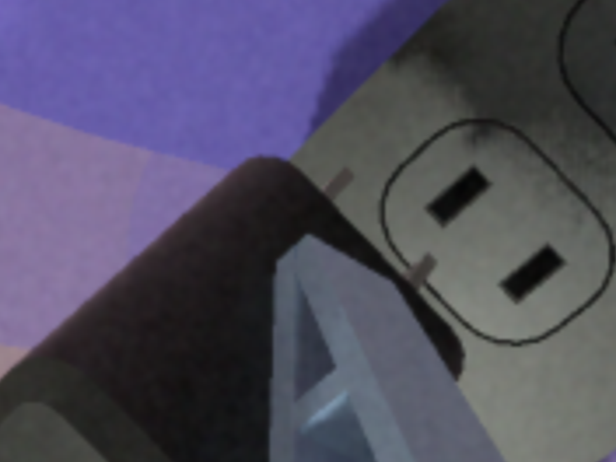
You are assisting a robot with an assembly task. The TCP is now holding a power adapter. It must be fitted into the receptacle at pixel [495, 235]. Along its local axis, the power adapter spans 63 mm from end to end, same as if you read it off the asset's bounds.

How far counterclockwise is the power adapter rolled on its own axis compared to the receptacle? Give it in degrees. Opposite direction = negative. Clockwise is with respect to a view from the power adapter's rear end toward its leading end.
0
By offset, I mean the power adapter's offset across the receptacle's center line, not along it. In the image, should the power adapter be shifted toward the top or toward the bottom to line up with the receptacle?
Toward the bottom
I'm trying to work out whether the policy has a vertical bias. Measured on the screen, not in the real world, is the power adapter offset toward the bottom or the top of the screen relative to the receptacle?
Top
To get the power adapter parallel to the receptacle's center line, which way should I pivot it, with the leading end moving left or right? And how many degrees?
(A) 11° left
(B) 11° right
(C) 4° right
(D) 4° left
D
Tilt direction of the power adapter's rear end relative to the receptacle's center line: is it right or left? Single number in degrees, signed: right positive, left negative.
-4
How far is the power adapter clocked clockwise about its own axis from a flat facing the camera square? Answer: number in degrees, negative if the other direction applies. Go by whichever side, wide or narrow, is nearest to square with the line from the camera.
8
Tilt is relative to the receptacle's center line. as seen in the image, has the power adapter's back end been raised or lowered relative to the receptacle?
it's been lowered.
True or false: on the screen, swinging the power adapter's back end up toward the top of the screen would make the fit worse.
False
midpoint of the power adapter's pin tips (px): (373, 230)
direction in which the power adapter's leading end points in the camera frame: [0.38, -0.45, 0.81]
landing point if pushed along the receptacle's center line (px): (412, 180)
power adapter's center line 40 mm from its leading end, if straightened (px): (254, 383)
